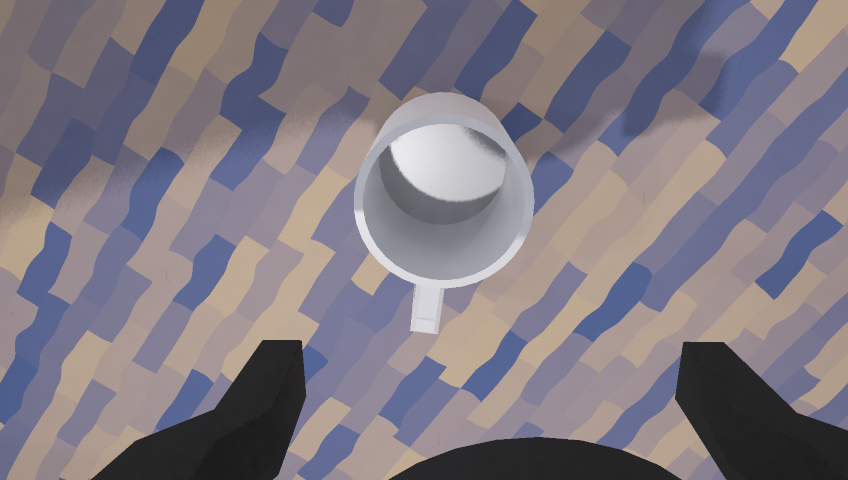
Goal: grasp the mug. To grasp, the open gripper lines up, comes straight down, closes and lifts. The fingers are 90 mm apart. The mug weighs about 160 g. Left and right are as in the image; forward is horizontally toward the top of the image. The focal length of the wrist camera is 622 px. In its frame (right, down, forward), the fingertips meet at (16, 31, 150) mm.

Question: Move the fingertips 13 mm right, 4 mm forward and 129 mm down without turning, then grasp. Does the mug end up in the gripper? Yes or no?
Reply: No
